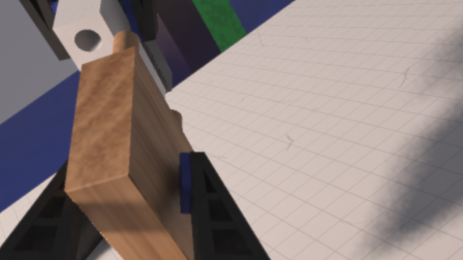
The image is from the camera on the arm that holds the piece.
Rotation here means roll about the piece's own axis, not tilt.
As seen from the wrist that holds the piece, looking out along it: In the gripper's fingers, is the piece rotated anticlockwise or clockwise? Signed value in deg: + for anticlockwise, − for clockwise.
24
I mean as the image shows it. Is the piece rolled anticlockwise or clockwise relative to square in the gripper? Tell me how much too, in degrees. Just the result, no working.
anticlockwise, 24 degrees
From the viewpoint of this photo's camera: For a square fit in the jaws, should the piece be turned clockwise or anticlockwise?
clockwise
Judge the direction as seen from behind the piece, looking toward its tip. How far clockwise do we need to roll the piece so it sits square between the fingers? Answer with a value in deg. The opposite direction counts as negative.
24
